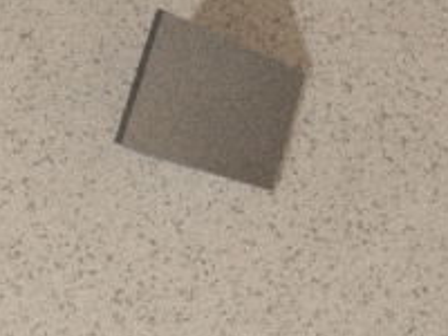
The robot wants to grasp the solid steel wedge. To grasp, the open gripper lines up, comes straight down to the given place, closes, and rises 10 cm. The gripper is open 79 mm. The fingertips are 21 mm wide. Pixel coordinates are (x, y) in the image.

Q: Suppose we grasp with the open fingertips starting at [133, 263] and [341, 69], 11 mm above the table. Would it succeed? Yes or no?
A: No
